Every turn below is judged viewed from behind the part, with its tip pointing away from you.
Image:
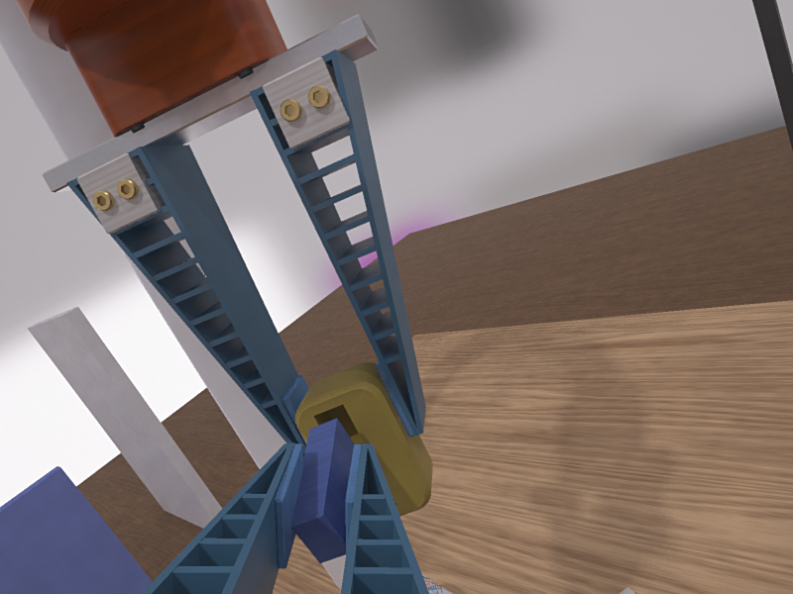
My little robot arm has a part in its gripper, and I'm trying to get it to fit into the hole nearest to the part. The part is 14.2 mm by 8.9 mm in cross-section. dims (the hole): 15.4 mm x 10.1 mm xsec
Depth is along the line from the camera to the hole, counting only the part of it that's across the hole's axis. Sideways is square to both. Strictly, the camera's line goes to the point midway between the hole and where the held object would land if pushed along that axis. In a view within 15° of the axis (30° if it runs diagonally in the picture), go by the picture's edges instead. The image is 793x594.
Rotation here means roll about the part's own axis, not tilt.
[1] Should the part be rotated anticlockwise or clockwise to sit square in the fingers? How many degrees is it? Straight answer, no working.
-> 27° clockwise

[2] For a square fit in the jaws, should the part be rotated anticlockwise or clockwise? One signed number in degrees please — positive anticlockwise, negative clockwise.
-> -27
